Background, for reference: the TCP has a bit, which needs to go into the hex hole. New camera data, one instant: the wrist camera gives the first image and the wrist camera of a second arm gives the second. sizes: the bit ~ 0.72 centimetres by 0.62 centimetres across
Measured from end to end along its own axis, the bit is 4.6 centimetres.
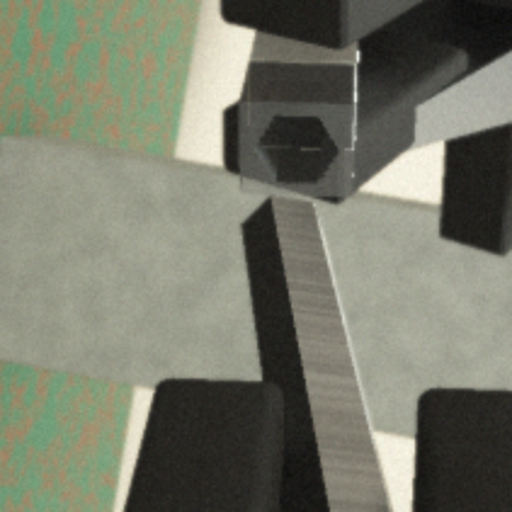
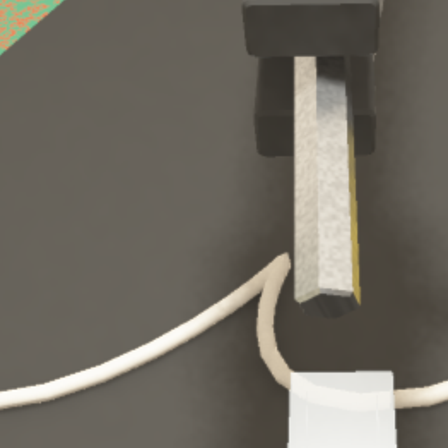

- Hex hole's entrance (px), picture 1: [296, 150]
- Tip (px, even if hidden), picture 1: [282, 228]
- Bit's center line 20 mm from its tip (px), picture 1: [311, 377]
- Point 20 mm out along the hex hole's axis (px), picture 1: [282, 265]
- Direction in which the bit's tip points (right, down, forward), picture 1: [-0.12, -0.42, 0.90]
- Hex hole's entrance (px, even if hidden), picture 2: [341, 401]
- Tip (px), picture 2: [328, 306]
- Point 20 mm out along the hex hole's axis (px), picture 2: [340, 244]
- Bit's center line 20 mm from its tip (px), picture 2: [324, 153]
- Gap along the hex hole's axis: 11.8 mm
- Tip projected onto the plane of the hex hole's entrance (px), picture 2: [327, 404]
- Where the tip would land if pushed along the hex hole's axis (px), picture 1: [290, 163]

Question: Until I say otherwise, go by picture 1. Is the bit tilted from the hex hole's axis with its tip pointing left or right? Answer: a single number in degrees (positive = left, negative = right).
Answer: +9.7

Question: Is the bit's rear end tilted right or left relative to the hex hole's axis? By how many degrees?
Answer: 9.7 deg right

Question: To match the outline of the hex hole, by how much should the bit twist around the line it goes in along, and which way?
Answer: Anticlockwise, 13.4°.

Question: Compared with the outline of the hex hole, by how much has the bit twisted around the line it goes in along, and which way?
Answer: Clockwise, 13.4°.

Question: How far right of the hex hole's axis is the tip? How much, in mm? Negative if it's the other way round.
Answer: -0.4

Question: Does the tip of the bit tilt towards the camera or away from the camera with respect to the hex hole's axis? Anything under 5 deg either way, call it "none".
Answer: none

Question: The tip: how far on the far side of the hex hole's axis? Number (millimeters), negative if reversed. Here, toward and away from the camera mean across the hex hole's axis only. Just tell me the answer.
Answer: +1.4

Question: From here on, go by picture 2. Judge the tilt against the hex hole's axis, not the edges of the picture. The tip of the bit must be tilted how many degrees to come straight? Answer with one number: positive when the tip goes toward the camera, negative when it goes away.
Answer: +9.6°

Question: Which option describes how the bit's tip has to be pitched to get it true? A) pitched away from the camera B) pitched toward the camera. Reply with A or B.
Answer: B

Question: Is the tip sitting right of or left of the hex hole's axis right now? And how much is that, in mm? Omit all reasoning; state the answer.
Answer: 1.4 mm left

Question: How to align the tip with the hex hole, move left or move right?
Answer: Right
